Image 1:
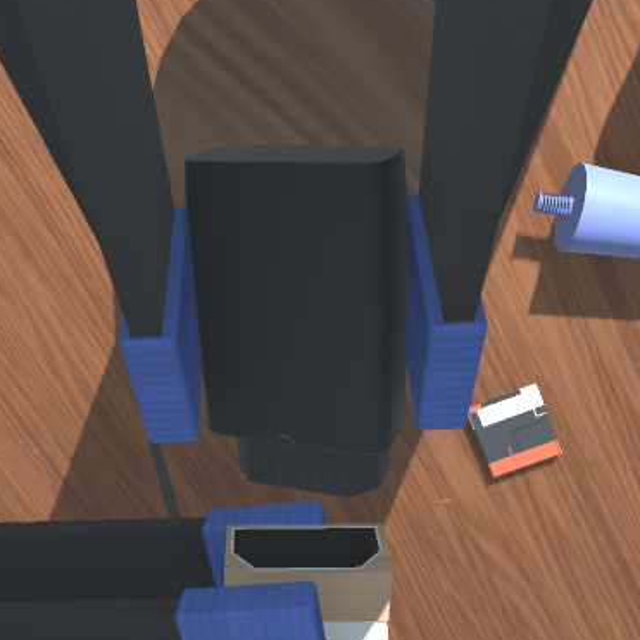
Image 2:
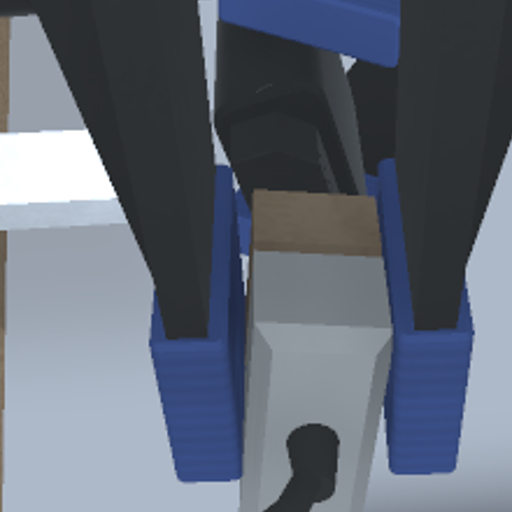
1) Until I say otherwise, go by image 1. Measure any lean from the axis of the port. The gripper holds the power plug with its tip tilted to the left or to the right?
The tip is tilted to the right.
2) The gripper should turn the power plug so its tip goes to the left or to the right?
So the tip goes to the left.
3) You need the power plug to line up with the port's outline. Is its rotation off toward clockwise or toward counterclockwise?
It's off toward clockwise.
